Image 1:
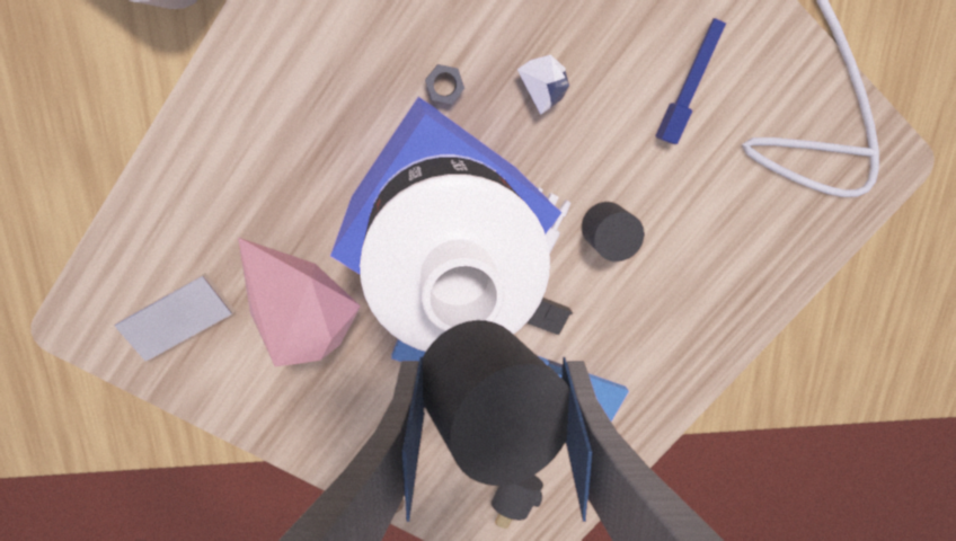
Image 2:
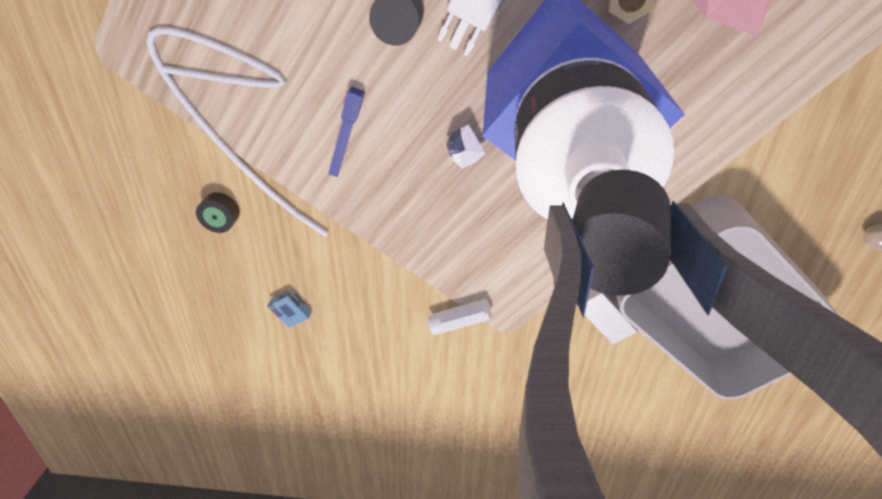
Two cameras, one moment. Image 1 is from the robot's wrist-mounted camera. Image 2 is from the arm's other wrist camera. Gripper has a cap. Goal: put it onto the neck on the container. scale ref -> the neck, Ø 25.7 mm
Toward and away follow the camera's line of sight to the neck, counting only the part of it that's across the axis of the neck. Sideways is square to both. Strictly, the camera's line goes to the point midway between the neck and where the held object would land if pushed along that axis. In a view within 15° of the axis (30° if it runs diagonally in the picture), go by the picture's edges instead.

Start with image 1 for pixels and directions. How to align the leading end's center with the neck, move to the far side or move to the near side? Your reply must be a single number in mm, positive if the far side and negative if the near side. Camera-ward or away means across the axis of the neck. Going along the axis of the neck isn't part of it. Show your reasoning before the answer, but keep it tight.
Image 1: leading end at x=471, y=372, neck at x=463, y=297
Image 2: leading end at x=622, y=208, neck at x=601, y=191
Let g be the gap along the axis, d the offset away from image 1's camera, and s the offset to the right in image 1
s ≈ -2.8 mm
In image 1 it looks 20.0 mm out along the axis: 0.4 g + 0.92 d + 0.02 s = 20.0
In image 2 it looks 7.7 mm out along the axis: 0.5 g - 0.84 d - 0.19 s = 7.7
Solving: g = 29.4 mm, d = 9.0 mm
Final answer: -9.0
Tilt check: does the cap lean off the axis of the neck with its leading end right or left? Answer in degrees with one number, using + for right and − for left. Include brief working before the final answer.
Leading end at x=471, y=372
20 mm back along its center line: x=500, y=409
If it were straight, that would be at x=480, y=415
The difference has a component of 20.6 px right
At about 4.21 px/mm, that's 20.6 / 4.21 = 4.9 mm
Its tail end leans asin(4.9 / 20) = 14° that way, so its leading end points left
Final answer: -14
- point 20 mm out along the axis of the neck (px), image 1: x=470, y=325
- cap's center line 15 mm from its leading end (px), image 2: x=618, y=232
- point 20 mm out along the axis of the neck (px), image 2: x=609, y=217
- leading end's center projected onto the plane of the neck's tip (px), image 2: x=608, y=170
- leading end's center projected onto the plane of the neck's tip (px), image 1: x=461, y=325
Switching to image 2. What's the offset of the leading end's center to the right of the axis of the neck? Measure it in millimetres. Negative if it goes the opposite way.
4.9
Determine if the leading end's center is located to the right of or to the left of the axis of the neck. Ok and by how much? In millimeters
4.9 mm right
